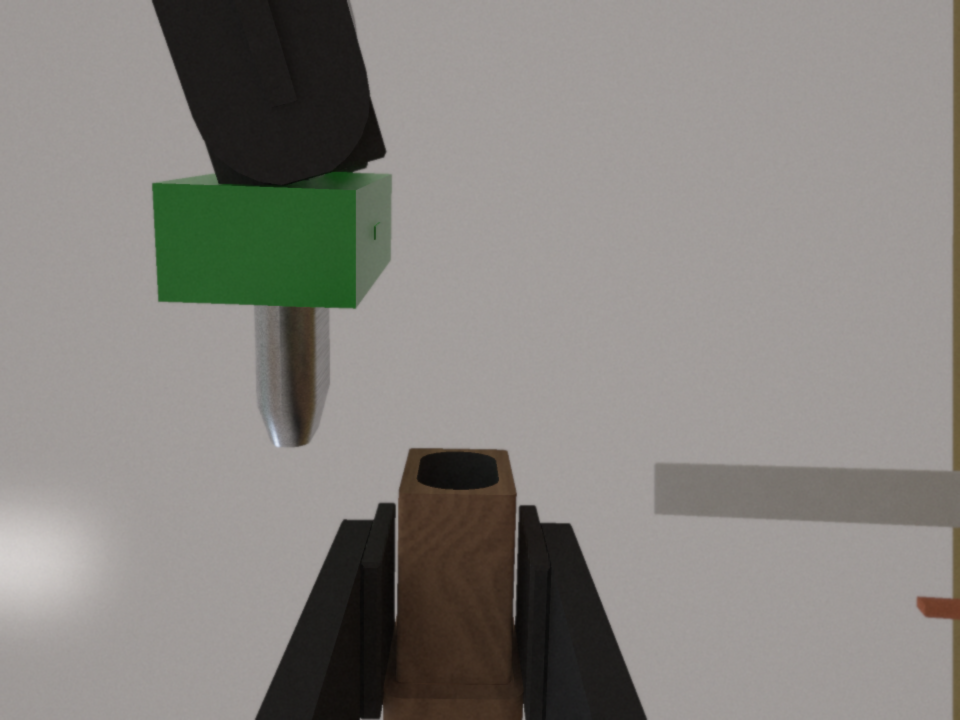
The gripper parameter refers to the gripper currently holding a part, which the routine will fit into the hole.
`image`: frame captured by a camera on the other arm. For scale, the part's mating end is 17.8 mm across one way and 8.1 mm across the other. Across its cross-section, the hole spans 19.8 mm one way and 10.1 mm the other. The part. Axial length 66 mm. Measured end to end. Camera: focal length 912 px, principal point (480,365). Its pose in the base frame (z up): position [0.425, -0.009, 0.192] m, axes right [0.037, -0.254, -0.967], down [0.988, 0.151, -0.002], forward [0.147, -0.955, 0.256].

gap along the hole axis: 2 mm
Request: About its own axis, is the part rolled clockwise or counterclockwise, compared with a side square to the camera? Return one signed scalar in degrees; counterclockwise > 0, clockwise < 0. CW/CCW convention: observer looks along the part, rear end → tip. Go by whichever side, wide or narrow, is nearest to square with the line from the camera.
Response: -12
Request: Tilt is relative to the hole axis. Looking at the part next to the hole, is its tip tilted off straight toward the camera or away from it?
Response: Its tip is tilted off away from the camera.
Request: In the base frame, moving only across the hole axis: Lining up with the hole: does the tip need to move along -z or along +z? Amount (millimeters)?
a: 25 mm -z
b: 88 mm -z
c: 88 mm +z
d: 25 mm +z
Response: a
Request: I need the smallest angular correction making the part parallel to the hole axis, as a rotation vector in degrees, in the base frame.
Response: [0, 2, 6]
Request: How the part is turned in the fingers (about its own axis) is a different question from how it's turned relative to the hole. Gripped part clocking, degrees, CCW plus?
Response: -10°
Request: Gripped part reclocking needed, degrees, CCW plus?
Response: +10°
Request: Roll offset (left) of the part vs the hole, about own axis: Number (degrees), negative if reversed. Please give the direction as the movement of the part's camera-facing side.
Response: 1
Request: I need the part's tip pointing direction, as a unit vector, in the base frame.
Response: [0.99, -0.08, 0.10]
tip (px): (295,433)
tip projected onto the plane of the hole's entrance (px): (295,444)
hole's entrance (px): (458,469)
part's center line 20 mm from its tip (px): (293,292)
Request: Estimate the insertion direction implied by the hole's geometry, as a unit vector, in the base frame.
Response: [1.00, 0.03, 0.05]
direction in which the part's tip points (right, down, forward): [-0.04, 0.97, 0.25]
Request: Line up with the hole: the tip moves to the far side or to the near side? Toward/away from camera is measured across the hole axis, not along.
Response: near side
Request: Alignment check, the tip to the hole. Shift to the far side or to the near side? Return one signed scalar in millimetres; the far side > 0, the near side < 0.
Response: -14
